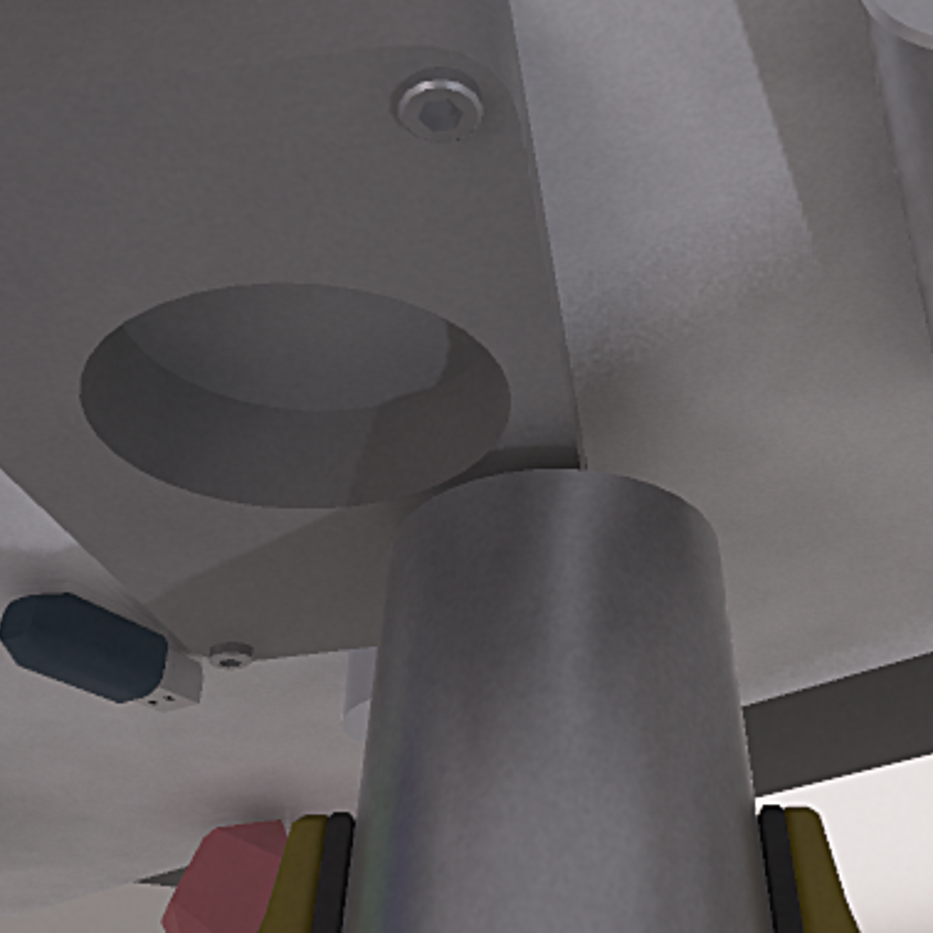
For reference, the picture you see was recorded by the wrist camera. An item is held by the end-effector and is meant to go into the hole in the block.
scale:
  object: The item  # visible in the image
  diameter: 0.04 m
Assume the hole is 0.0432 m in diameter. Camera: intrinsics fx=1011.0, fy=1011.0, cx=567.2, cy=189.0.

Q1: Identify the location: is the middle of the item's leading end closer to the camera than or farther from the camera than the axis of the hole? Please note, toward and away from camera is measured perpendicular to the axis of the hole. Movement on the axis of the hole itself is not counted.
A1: farther

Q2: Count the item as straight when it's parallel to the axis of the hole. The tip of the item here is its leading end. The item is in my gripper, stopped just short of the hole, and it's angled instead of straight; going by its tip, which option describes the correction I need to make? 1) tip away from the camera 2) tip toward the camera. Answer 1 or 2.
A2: 2

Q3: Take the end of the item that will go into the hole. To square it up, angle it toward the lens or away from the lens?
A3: Toward the lens

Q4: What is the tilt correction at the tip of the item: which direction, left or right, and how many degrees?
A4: Left, 4°

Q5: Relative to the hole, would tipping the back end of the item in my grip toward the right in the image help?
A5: Yes

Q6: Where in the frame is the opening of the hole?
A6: (303, 412)

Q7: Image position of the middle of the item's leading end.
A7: (554, 562)

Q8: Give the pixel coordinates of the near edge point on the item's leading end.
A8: (570, 469)

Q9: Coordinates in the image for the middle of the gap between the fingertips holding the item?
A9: (556, 821)

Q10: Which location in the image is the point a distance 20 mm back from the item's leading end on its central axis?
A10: (556, 738)

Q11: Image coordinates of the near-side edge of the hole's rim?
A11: (281, 283)

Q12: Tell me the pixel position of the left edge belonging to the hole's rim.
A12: (85, 417)

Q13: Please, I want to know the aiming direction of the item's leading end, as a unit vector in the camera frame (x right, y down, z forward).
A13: [-0.02, -0.66, 0.75]

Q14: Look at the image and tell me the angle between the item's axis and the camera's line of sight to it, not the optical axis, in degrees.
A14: 61

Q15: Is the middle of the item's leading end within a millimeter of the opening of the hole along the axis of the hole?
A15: no

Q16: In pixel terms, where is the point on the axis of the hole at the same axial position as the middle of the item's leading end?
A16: (297, 466)

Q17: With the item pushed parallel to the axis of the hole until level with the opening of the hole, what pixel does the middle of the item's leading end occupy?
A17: (551, 515)

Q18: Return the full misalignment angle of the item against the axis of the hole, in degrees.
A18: 7
